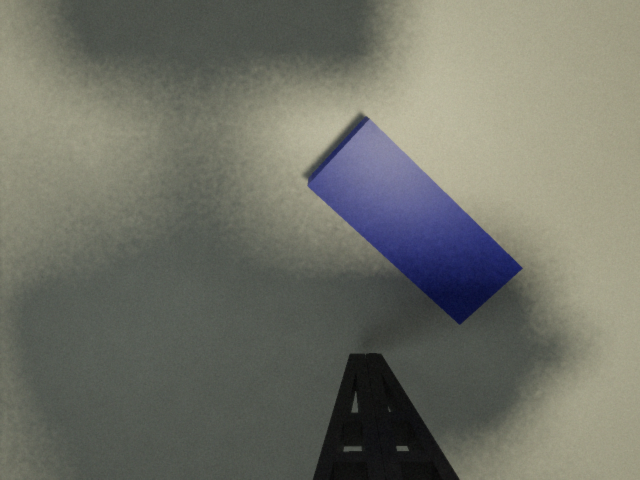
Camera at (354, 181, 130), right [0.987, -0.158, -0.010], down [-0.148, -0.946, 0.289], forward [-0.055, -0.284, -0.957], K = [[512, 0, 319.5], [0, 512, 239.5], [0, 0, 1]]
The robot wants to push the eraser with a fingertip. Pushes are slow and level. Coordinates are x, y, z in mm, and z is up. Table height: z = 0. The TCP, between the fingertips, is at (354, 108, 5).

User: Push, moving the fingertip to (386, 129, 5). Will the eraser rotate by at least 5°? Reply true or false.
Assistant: true

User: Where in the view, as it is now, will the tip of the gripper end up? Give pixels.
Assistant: (478, 272)

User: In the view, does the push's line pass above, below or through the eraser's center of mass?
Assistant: Below it

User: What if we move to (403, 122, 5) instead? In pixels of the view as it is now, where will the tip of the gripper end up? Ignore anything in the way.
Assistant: (544, 287)

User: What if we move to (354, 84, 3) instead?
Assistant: (375, 429)

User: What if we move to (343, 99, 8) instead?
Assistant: (331, 399)
